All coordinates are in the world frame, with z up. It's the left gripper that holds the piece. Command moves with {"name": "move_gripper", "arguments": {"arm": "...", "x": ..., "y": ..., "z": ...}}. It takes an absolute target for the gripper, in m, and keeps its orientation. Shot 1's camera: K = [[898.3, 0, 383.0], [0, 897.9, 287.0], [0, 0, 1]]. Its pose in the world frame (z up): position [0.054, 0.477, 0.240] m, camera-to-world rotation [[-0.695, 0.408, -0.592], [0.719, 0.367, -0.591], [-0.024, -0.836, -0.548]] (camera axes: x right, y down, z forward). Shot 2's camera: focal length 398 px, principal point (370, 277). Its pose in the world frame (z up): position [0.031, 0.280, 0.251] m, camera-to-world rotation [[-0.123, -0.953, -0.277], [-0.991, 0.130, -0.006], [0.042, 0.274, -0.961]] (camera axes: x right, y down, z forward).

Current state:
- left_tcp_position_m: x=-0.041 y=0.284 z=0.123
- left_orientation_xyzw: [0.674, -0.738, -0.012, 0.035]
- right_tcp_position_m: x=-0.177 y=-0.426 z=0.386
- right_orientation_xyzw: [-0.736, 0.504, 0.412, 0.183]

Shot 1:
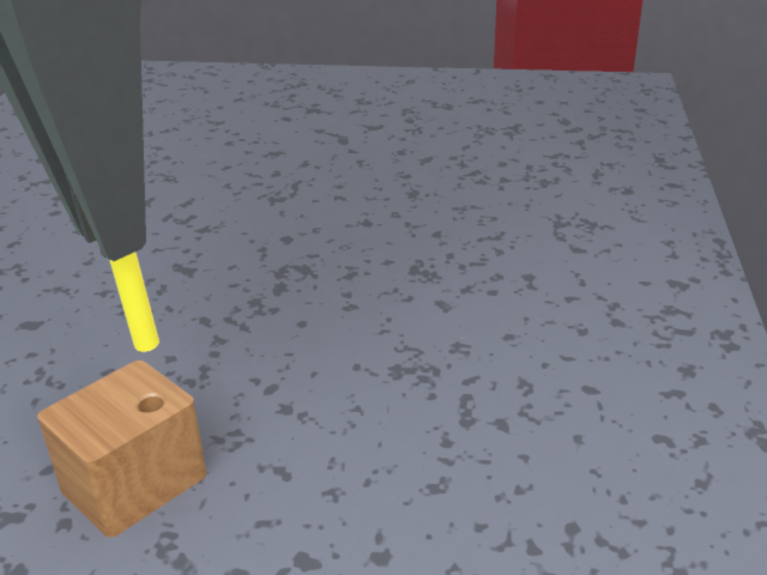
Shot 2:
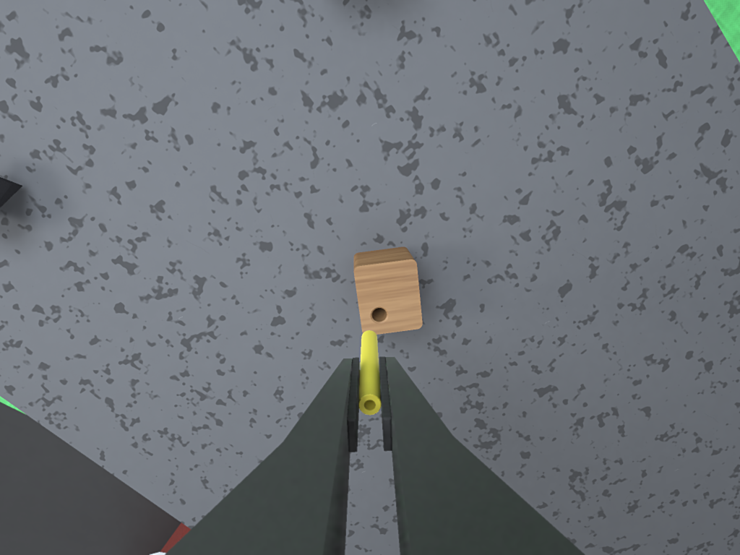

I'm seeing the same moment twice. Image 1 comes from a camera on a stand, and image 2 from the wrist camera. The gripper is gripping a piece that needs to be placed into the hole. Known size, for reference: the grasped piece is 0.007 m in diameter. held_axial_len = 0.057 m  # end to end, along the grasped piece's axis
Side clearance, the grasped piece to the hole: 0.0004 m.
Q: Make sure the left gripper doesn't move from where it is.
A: {"name": "move_gripper", "arguments": {"arm": "left", "x": -0.041, "y": 0.284, "z": 0.123}}
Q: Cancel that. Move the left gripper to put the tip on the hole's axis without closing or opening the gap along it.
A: {"name": "move_gripper", "arguments": {"arm": "left", "x": -0.041, "y": 0.278, "z": 0.123}}
